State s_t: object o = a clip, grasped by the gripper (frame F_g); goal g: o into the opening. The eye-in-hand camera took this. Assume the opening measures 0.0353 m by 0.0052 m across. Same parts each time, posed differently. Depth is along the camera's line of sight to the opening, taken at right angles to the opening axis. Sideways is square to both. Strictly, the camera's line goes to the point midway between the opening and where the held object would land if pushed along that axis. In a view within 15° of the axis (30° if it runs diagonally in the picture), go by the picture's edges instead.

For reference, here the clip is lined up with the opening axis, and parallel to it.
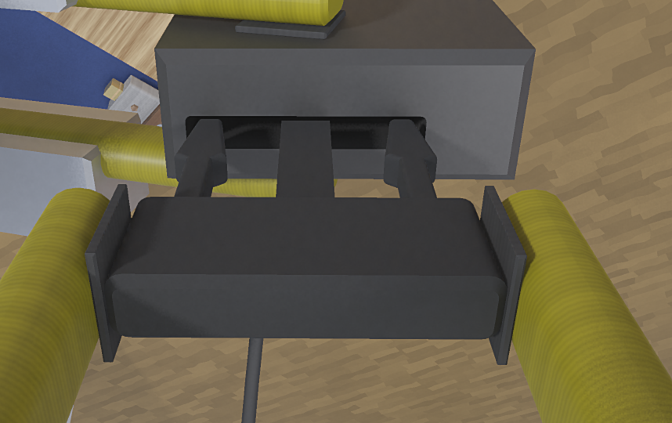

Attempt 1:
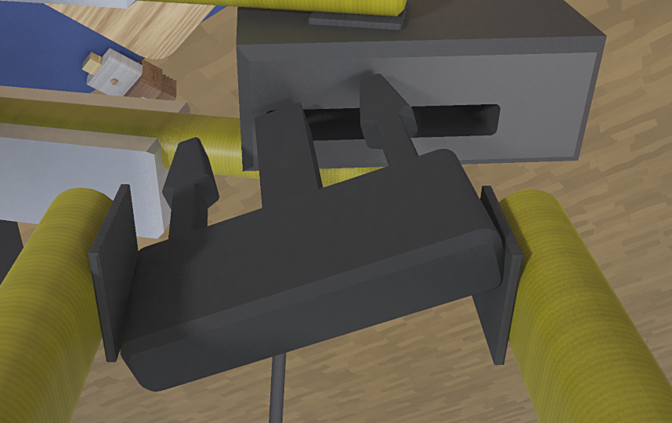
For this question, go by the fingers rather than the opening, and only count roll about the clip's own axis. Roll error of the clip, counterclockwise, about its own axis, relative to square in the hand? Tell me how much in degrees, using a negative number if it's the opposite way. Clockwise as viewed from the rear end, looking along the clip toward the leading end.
+19
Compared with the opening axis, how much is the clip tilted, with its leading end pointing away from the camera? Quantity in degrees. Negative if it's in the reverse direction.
-1
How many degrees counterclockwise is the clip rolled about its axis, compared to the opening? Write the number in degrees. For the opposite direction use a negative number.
+18
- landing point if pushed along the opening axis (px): (281, 114)
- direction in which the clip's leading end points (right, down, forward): [-0.09, -0.55, 0.83]

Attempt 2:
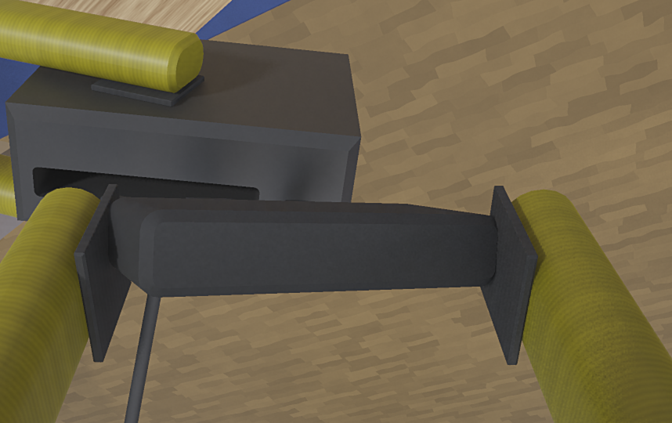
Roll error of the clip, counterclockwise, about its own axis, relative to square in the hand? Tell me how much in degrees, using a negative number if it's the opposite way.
-3
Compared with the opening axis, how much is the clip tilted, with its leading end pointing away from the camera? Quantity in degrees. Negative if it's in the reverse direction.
+31
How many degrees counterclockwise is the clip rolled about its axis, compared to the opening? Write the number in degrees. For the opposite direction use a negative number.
-3
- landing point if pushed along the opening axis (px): (212, 190)
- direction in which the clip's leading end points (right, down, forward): [-0.42, -0.09, 0.91]

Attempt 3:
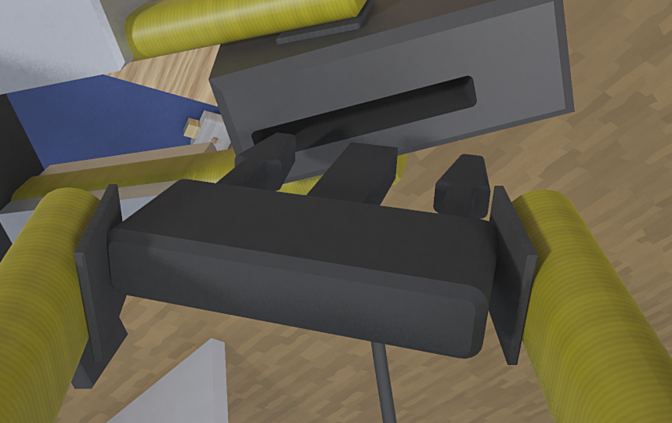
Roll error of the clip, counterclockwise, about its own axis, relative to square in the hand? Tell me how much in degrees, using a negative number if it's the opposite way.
-1
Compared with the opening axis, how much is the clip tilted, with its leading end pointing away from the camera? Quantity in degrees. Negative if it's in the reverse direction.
+10
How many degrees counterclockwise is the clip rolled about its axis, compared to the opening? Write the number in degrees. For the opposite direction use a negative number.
-16
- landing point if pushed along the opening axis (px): (369, 133)
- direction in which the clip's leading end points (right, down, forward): [0.31, -0.37, 0.88]

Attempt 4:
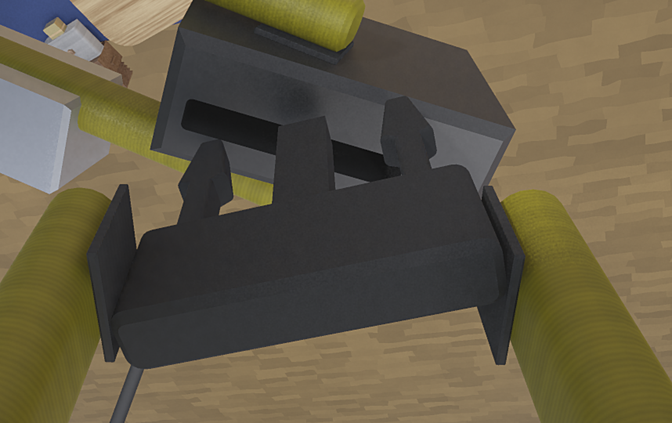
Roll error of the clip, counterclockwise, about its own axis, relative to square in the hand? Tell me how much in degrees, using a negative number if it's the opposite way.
+14
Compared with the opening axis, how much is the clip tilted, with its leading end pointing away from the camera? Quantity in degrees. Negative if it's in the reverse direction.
0
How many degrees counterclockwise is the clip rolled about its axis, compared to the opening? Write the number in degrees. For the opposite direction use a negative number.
+32
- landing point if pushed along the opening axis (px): (305, 120)
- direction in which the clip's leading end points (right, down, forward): [0.01, -0.50, 0.87]

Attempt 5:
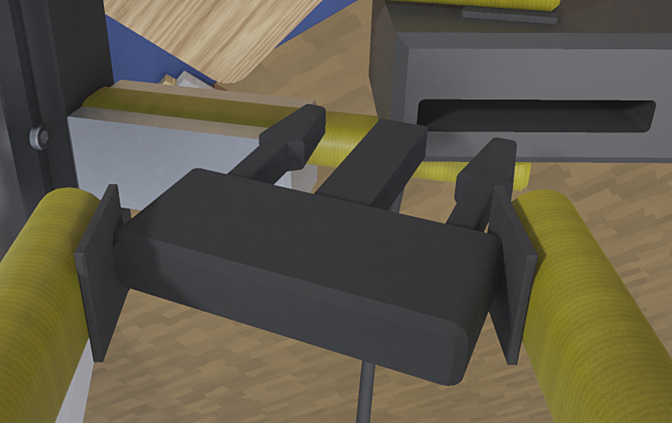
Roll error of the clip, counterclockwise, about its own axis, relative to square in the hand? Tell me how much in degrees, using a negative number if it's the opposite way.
0
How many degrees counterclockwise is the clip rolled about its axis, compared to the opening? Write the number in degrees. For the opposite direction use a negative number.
0
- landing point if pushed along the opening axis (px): (398, 118)
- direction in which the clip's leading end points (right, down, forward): [0.43, -0.48, 0.77]

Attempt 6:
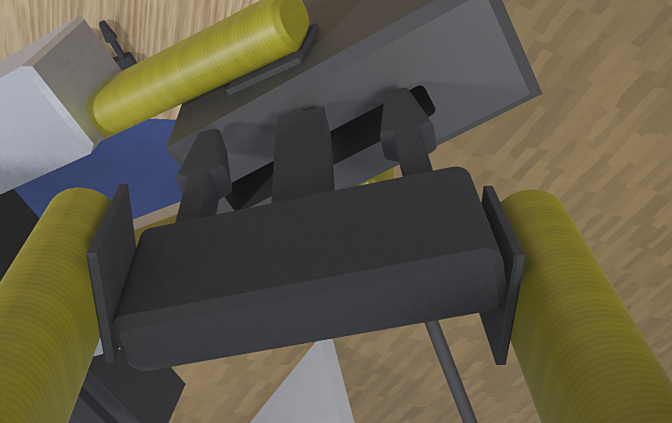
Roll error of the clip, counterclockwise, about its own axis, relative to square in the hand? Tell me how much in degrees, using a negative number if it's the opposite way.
+13
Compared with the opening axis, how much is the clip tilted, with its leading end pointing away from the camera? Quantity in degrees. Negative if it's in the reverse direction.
-2
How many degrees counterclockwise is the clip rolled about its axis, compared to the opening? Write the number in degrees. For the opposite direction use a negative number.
-16
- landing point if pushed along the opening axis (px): (303, 116)
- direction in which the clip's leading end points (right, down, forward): [0.01, -0.54, 0.84]
